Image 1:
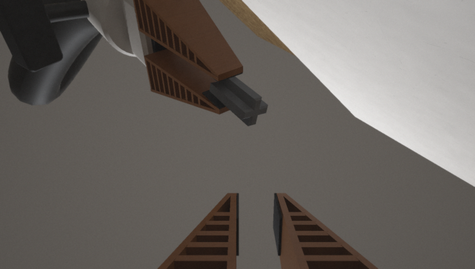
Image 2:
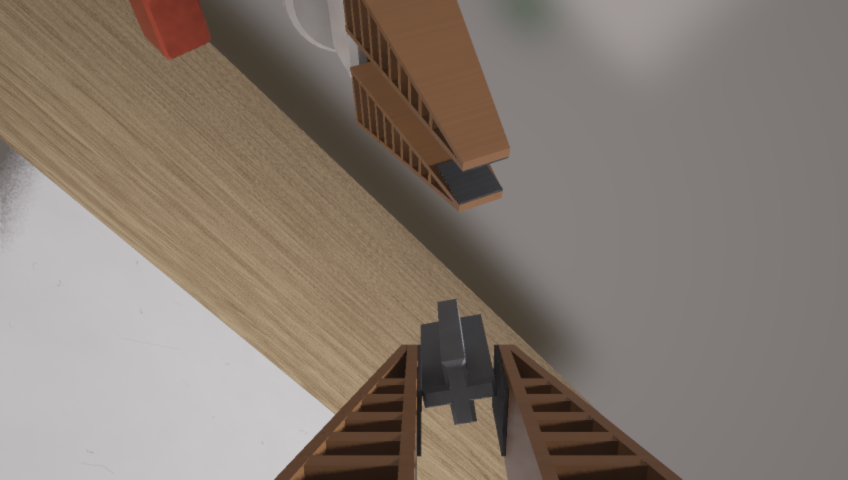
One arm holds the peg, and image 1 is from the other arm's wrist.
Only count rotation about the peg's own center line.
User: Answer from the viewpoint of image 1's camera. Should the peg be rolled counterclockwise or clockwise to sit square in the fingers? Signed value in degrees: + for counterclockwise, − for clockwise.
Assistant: 11

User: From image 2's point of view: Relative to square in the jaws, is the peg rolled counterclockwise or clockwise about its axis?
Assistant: Counterclockwise
